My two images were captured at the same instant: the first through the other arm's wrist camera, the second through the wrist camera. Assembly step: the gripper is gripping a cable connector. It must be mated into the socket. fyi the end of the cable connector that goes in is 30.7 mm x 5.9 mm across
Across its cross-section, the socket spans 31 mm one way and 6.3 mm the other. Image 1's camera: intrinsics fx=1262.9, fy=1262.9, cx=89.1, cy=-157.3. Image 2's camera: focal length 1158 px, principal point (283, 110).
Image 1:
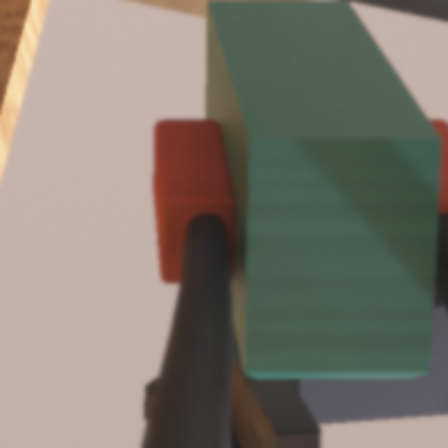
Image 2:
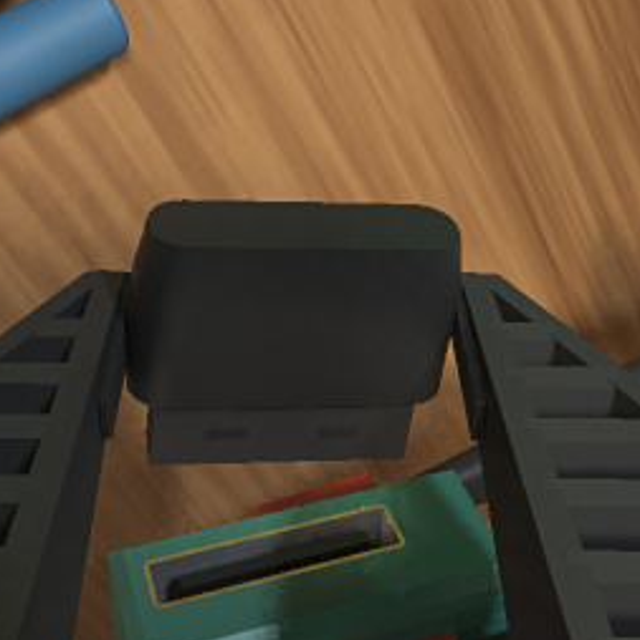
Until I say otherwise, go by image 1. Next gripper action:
Tilt the cable connector's rear end 6° away from the camera, pivoting on its leading end. Twist it 9° counterclockwise, as seen from its rear end. Move the cable connector 2 mm right and 1 mm away from the camera. Then slide it straight in.
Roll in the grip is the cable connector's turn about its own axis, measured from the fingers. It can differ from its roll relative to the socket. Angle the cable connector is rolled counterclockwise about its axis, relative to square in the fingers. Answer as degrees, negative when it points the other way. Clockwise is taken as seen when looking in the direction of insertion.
+9
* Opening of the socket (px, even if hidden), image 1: (281, 257)
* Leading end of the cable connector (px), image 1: (262, 370)
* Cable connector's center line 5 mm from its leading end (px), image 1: (262, 407)
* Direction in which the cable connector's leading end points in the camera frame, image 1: [-0.01, -1.00, -0.06]
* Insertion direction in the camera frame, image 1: [0.00, -0.98, -0.17]
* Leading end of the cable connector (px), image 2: (275, 446)
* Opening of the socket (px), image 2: (275, 553)
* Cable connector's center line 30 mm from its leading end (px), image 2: (305, 234)
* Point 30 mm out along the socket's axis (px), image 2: (276, 363)
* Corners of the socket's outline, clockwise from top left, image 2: (147, 564), (382, 507), (401, 543), (158, 605)
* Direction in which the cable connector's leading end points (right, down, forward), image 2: [-0.11, 0.90, 0.43]
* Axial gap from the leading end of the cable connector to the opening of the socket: 16 mm
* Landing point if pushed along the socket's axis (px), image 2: (274, 539)
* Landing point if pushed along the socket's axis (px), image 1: (265, 259)
